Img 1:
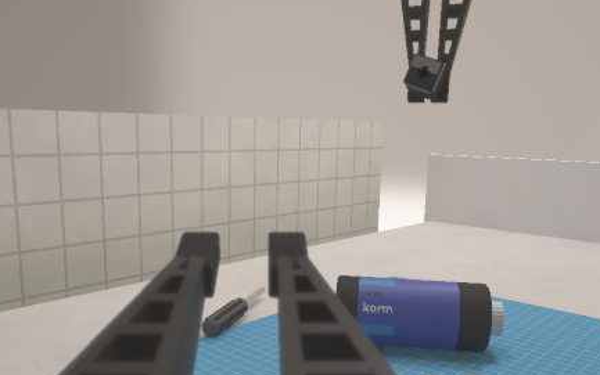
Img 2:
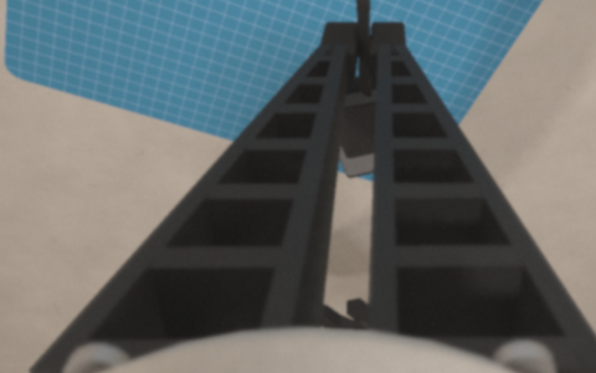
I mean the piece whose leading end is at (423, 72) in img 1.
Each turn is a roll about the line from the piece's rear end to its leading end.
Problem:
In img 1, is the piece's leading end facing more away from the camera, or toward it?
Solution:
Toward

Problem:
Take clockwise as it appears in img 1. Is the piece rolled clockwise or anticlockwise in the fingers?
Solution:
Clockwise
